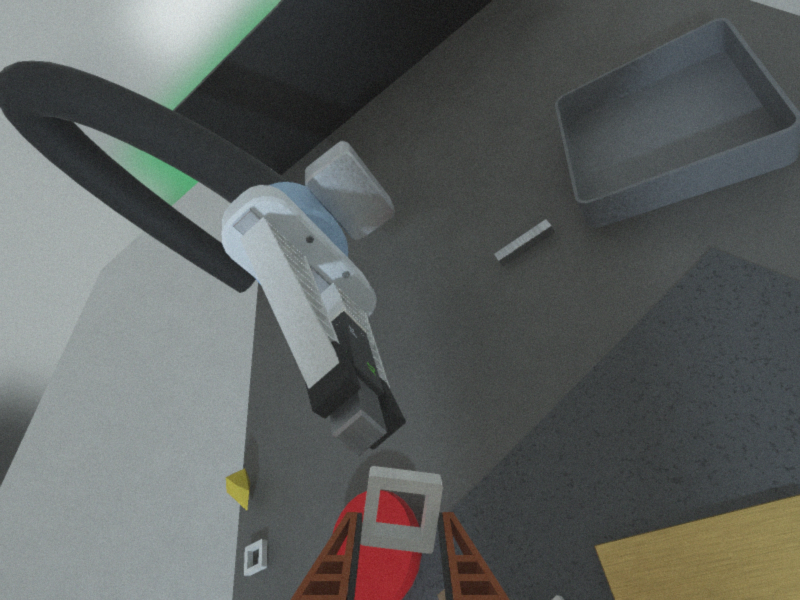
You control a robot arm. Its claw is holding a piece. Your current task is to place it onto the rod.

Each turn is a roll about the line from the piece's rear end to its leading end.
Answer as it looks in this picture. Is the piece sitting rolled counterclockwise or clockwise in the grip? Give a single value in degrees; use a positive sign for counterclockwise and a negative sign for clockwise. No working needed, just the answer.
-8

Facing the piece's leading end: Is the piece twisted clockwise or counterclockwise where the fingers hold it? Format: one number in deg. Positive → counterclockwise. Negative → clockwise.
+8

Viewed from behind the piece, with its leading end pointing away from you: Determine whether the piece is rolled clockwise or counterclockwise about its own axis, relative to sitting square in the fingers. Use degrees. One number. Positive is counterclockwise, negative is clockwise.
-8

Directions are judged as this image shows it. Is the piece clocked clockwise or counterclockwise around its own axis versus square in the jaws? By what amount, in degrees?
clockwise, 8°
